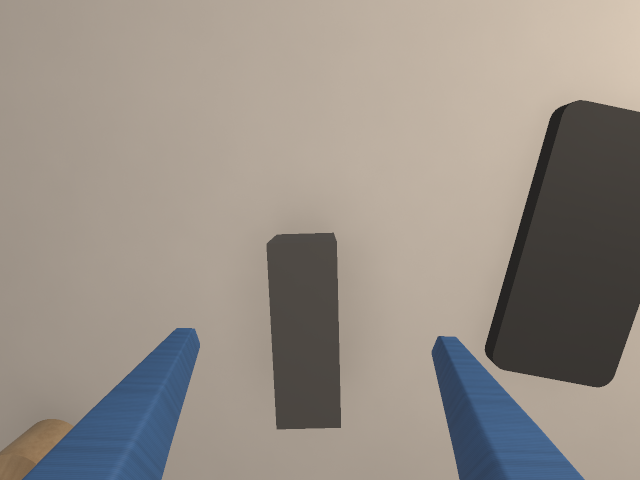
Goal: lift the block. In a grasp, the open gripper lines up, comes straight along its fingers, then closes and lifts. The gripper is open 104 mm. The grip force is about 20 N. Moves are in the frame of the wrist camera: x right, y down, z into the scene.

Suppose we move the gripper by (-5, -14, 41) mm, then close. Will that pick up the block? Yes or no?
Yes

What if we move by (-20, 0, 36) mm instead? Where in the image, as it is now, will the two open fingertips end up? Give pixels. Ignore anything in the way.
(187, 316) and (375, 322)

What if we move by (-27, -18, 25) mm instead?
(163, 286) and (364, 293)

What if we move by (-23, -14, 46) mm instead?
(188, 287) and (366, 293)
